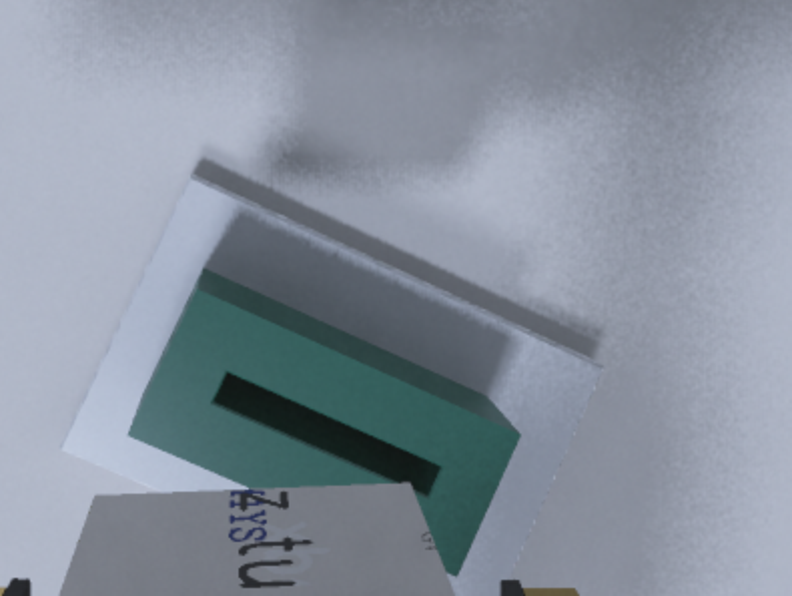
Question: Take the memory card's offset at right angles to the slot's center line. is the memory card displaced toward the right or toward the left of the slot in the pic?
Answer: toward the left
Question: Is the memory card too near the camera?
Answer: Yes
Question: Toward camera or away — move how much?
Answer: 5.4 mm away from the camera.
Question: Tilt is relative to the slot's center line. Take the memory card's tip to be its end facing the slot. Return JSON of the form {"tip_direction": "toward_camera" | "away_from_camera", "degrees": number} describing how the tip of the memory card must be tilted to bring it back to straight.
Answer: {"tip_direction": "away_from_camera", "degrees": 3}
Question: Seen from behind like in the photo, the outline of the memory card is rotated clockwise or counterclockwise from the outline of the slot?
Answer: counterclockwise
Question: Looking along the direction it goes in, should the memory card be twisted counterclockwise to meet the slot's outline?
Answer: No.
